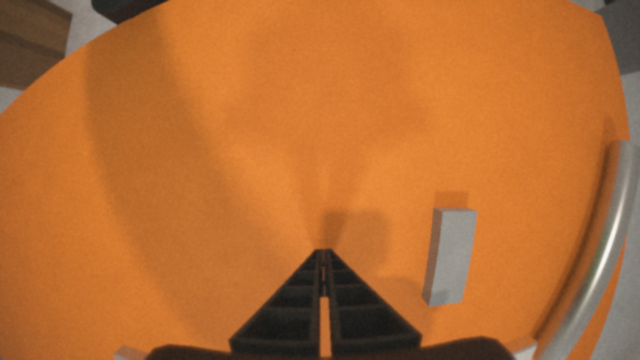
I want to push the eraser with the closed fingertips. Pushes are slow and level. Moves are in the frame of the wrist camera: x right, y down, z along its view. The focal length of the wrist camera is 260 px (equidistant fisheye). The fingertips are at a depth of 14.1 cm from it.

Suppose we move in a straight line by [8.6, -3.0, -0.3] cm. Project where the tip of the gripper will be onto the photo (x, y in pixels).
[467, 205]

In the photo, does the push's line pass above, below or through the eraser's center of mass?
Above it

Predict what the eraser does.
It slides, and turns clockwise by about 35° (seen from above).

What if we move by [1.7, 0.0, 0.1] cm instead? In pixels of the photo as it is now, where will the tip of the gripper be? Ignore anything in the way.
[353, 260]

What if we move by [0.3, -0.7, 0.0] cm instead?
[328, 248]
